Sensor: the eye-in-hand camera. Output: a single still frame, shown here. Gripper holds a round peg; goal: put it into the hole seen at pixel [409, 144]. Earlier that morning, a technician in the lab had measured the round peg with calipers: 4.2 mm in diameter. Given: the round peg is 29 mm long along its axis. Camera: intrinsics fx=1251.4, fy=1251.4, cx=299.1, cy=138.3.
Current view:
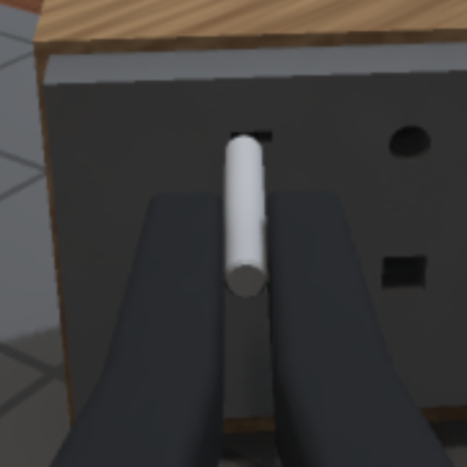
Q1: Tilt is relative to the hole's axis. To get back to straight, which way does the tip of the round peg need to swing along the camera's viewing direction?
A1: Toward the camera

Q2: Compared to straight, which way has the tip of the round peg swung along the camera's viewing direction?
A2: Away from the camera

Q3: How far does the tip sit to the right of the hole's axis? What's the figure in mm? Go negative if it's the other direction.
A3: -19.6

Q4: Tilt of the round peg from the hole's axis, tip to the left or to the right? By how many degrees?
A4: right, 1.8 degrees

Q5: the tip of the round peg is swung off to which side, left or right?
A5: right

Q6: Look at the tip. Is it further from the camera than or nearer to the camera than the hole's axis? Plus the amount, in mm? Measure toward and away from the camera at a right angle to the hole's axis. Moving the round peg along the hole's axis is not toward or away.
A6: nearer, 9.8 mm

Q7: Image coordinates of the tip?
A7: [243, 151]

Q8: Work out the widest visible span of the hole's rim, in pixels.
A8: 42 px

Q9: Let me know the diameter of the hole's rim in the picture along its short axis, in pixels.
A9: 37 px

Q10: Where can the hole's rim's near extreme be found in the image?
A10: [405, 126]

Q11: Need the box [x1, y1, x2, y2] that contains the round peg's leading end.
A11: [225, 135, 261, 168]

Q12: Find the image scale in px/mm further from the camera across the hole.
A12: 7.0

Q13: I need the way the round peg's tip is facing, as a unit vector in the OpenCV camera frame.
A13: [-0.05, -0.40, 0.91]

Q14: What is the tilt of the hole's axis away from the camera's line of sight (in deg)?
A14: 28.2 degrees

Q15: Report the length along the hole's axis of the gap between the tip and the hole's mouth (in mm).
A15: 10.3 mm

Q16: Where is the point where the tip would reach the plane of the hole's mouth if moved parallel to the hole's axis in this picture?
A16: [239, 114]

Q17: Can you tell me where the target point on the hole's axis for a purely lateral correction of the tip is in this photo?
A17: [424, 183]

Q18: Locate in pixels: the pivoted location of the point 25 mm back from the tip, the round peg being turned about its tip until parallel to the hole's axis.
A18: [256, 266]
